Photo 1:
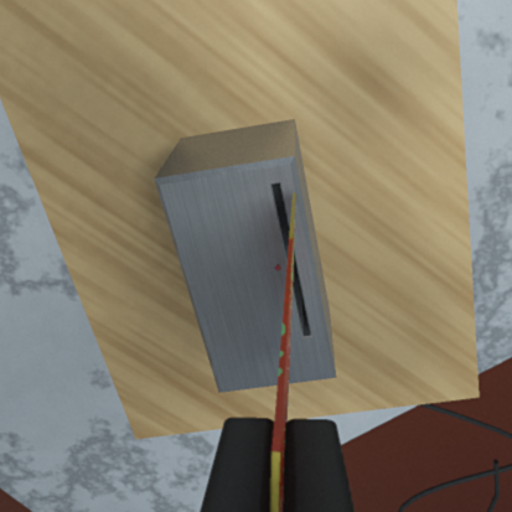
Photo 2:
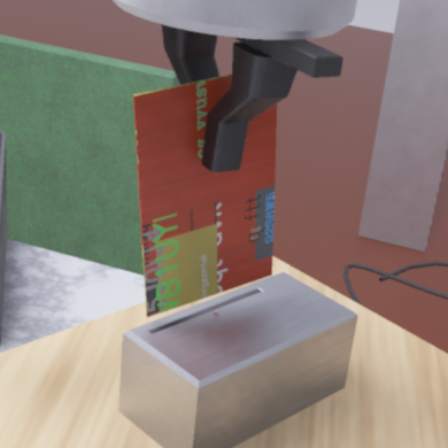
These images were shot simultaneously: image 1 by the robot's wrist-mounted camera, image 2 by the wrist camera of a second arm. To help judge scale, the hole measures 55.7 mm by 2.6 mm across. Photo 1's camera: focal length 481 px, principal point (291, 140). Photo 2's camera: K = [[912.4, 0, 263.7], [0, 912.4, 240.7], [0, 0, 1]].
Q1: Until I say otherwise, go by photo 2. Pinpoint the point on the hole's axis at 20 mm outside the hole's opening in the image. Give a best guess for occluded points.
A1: (212, 262)
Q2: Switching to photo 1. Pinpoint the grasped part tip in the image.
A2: (291, 279)
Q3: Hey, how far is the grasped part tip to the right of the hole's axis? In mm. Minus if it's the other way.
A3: 0
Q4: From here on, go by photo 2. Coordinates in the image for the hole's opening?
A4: (208, 309)
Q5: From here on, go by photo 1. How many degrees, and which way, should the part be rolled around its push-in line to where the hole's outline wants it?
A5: 12° counterclockwise.
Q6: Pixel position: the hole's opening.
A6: (292, 265)
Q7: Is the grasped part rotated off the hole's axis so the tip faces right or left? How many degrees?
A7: 1° right
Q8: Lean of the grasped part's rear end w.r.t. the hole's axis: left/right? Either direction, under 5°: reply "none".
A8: none
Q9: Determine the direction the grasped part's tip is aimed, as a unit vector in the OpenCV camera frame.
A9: [0.03, -0.22, 0.97]
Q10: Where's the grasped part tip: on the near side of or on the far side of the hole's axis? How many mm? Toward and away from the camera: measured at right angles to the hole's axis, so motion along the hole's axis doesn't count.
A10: 1 mm to the far side
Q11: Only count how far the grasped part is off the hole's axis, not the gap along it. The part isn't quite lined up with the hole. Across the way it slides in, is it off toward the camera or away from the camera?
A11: away
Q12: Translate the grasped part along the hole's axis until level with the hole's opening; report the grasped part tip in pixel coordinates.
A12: (291, 267)
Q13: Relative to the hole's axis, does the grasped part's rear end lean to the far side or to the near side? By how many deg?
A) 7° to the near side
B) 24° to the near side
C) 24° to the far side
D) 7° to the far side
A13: A
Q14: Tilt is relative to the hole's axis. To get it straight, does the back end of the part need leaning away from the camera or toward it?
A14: Away from the camera
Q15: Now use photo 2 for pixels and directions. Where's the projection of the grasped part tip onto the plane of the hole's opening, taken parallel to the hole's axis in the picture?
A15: (210, 309)
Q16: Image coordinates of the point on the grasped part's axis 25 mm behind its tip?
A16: (210, 238)
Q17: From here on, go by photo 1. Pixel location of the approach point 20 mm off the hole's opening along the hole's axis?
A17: (291, 309)
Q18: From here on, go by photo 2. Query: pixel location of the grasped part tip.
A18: (211, 295)
